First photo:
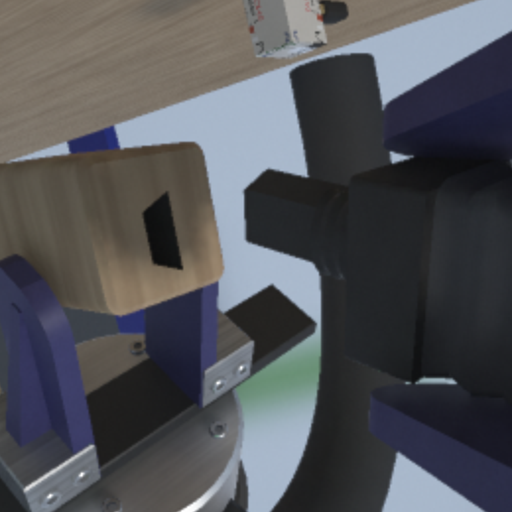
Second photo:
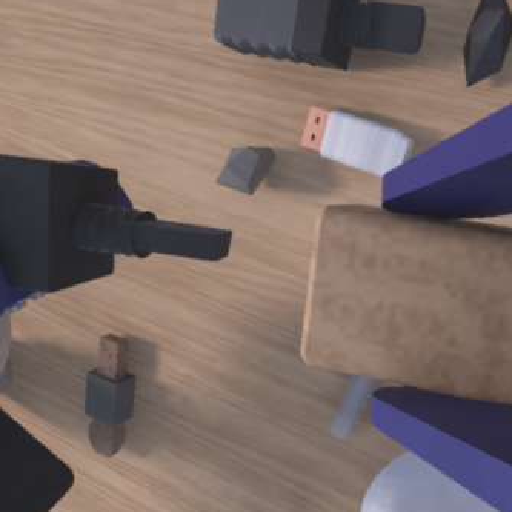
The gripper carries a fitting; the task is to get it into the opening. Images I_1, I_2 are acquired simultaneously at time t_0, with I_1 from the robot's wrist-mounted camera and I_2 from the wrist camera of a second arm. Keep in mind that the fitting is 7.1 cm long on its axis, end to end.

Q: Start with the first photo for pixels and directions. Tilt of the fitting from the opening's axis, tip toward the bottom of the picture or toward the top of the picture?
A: up
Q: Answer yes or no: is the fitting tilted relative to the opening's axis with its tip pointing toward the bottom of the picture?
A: no
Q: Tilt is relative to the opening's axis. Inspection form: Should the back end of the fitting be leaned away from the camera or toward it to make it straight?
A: The back end should be leaned 3.1° toward the camera.
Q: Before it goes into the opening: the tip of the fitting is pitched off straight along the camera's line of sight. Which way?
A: Toward the lens
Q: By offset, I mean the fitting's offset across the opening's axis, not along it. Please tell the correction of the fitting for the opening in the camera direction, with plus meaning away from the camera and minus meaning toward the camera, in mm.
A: -1.8 mm
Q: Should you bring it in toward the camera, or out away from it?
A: In toward the camera
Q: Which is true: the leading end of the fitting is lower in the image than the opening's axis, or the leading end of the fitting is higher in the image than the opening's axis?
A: higher
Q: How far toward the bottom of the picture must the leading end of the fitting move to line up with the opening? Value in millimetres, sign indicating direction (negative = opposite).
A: +4.2
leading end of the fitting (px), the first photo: [255, 211]
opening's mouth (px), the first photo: [161, 234]
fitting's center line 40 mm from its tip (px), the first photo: [474, 272]
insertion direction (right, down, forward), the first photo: [-0.79, -0.08, 0.61]
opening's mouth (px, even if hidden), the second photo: [325, 281]
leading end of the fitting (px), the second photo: [223, 246]
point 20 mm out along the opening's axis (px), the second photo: [227, 263]
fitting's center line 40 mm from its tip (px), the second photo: [23, 216]
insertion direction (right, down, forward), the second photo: [0.97, 0.18, -0.19]
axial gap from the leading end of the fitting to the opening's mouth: 22.8 mm
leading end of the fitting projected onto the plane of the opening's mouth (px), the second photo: [332, 265]
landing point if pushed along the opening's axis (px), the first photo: [169, 212]
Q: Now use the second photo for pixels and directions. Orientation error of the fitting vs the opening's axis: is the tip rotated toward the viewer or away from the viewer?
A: away
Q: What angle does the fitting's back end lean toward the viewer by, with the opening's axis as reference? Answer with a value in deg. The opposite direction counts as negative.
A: +11.8
